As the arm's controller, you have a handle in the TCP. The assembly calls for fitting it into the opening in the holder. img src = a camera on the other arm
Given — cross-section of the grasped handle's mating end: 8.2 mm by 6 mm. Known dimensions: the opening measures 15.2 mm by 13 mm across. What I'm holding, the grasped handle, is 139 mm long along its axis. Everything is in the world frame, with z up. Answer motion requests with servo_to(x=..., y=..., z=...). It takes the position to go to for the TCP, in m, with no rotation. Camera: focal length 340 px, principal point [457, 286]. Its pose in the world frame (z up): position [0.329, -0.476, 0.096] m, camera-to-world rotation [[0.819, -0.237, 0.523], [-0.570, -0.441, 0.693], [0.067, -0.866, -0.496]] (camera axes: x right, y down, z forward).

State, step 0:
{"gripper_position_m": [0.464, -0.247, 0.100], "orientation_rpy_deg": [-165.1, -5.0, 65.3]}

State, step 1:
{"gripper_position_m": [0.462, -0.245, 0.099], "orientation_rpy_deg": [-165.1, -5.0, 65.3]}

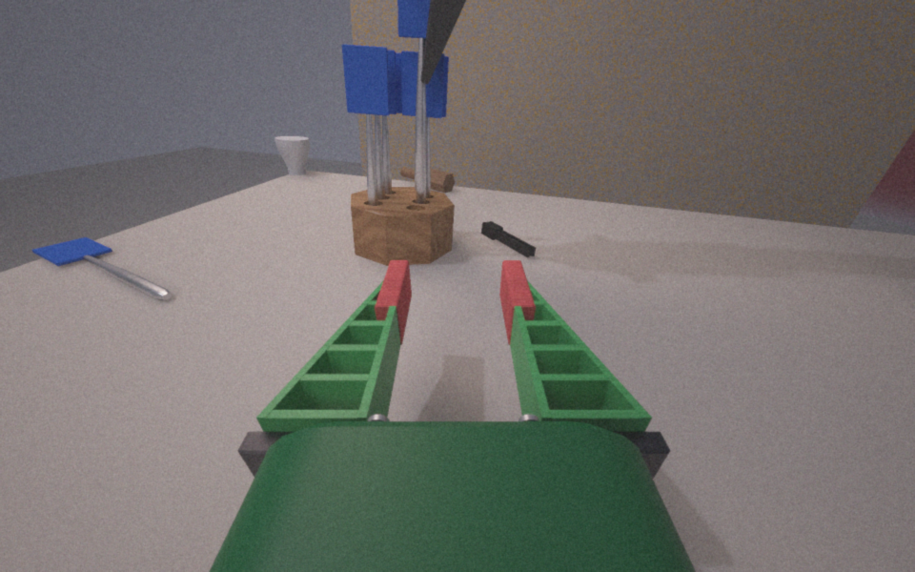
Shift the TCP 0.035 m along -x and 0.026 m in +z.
servo_to(x=0.427, y=-0.245, z=0.125)
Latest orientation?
[-165.1, -5.0, 65.3]
